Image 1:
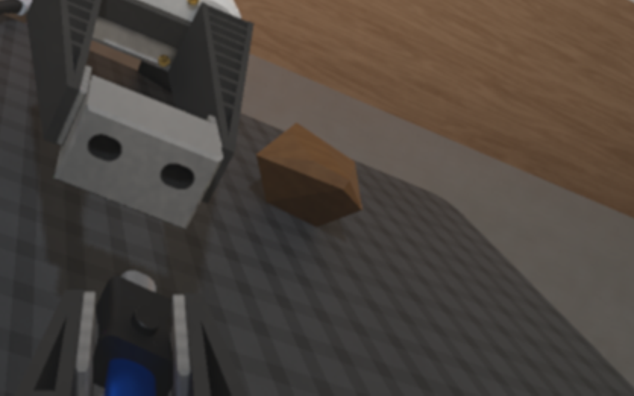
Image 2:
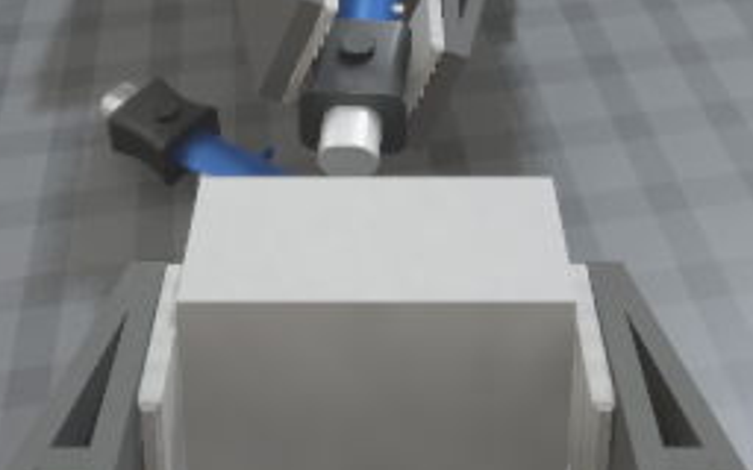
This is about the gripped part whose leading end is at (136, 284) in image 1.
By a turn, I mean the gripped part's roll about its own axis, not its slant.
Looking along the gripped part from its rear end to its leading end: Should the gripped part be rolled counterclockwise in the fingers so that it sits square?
yes

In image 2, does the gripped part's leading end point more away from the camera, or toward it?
toward

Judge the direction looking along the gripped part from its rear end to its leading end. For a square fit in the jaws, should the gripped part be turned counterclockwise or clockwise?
counterclockwise
